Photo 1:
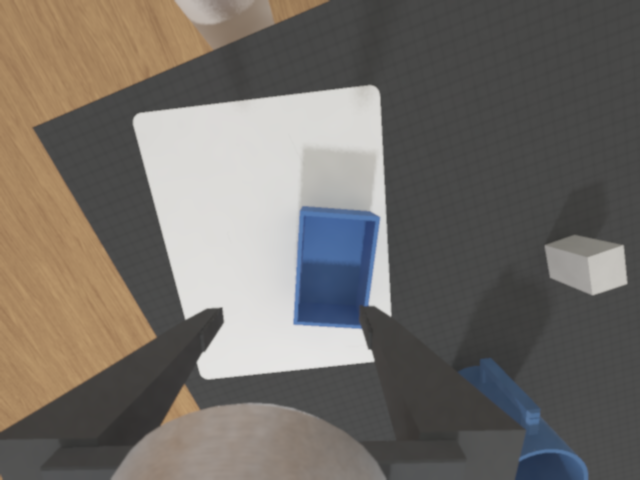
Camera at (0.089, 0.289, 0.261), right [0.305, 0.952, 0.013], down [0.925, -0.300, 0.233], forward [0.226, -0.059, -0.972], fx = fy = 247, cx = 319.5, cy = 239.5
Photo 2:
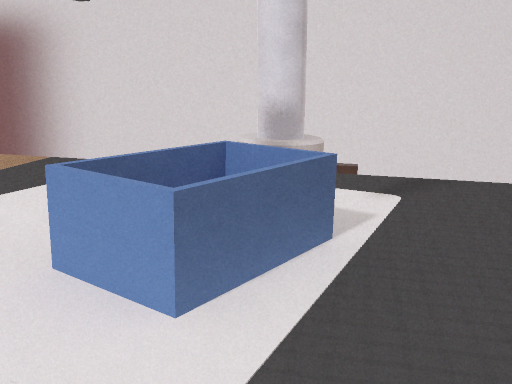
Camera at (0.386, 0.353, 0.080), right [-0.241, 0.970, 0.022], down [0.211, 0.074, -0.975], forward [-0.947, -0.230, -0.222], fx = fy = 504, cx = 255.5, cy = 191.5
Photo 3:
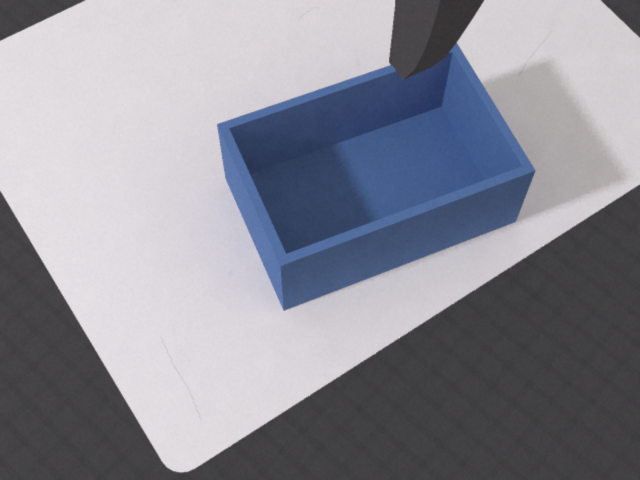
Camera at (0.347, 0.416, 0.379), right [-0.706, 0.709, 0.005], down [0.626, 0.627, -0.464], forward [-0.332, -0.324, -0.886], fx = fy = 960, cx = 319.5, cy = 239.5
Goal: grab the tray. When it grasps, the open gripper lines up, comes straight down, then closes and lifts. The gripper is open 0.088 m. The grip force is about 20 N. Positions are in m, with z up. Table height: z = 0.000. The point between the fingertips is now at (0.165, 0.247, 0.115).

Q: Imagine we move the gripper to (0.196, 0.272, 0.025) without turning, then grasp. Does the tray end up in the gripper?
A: Yes.

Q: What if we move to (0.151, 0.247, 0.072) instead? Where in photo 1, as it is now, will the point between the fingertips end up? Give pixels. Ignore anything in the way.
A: (291, 271)

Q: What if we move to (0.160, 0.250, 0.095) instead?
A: (295, 292)

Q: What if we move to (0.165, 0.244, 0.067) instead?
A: (294, 284)

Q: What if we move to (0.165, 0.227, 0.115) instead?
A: (262, 322)
